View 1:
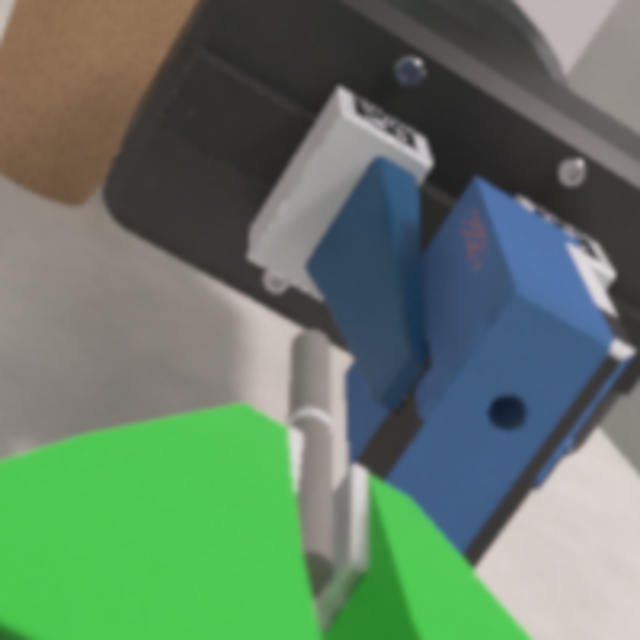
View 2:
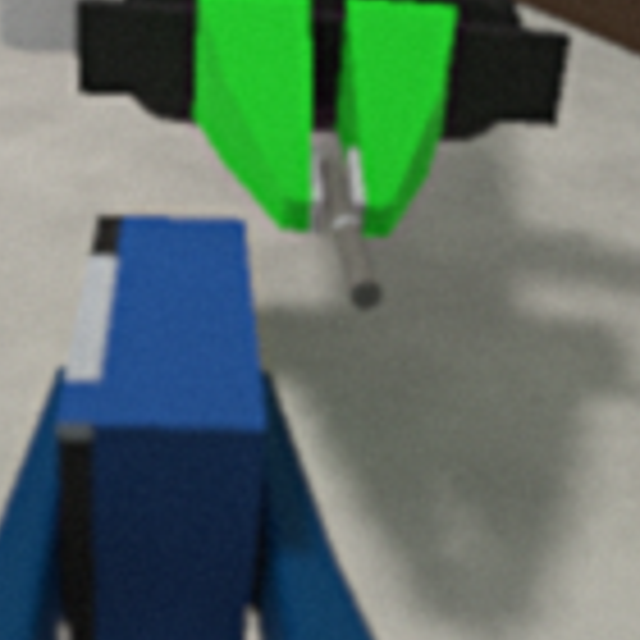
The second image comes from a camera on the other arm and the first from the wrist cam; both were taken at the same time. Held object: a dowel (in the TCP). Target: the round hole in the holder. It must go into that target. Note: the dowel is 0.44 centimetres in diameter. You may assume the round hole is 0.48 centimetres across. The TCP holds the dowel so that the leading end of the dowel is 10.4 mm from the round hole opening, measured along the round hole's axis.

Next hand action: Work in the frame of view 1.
Move the dowel 21 mm to the right and 16 mm further from the camera. Then slide it straight in.
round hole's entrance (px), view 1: (507, 414)
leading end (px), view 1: (310, 348)
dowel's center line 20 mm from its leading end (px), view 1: (309, 425)
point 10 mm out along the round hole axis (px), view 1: (517, 450)
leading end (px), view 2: (366, 295)
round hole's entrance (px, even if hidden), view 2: (169, 318)
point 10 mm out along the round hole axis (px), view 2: (171, 282)
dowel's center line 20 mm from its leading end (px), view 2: (348, 235)
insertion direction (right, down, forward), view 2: [-0.01, 0.44, -0.90]
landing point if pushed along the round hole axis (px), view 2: (377, 333)
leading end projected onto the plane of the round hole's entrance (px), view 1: (310, 314)
